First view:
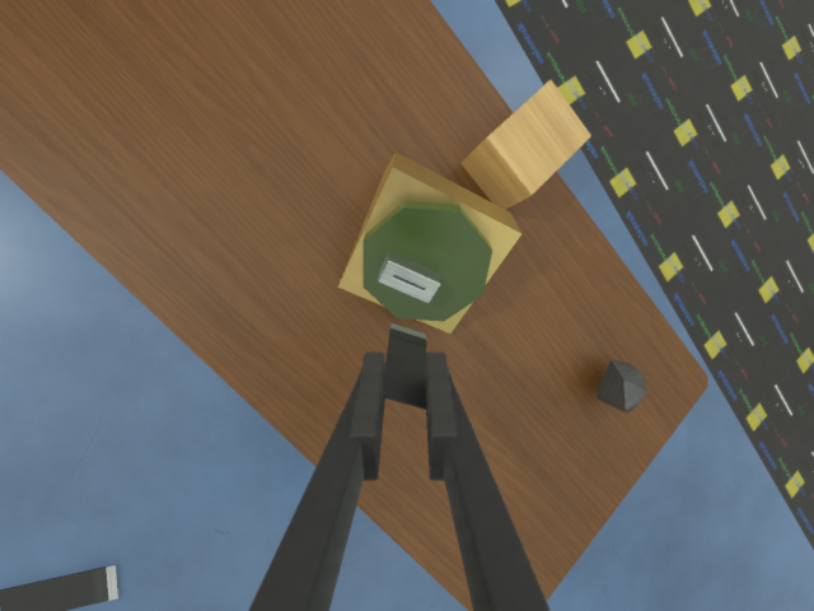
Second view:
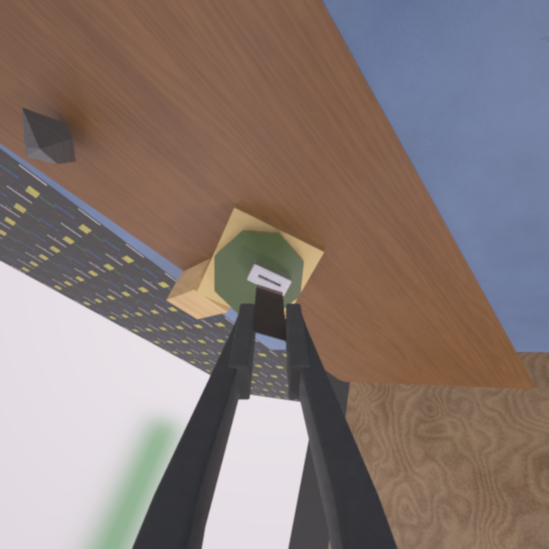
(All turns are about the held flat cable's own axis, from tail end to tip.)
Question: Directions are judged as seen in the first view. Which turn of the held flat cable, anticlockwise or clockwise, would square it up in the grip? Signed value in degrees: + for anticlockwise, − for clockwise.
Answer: 20
